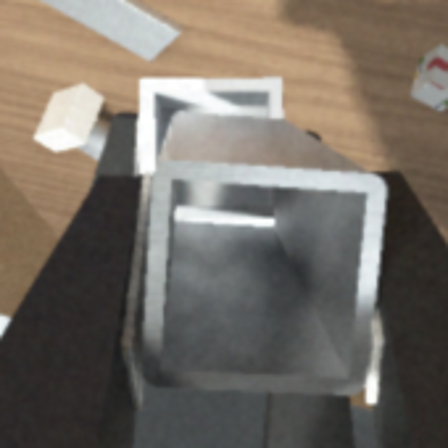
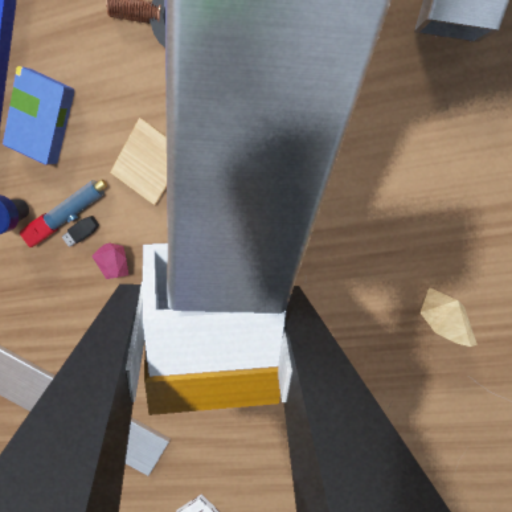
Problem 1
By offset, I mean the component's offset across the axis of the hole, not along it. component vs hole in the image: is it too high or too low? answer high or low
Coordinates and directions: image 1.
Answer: low
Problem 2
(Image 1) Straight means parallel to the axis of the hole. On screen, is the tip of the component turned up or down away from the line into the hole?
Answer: up
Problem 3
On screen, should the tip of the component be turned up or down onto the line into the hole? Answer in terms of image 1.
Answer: down
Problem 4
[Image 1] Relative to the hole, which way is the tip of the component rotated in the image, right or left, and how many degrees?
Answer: Left, 3 degrees
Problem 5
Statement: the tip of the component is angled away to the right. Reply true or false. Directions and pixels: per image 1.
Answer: false
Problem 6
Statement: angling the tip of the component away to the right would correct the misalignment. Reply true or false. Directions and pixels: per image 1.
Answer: true
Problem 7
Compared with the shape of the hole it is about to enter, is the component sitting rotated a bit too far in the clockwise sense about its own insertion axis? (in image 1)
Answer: Yes
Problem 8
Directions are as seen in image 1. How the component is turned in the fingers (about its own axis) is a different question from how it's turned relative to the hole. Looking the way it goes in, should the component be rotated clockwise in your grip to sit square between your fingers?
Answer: No
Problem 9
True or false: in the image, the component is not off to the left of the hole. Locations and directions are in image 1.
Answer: True
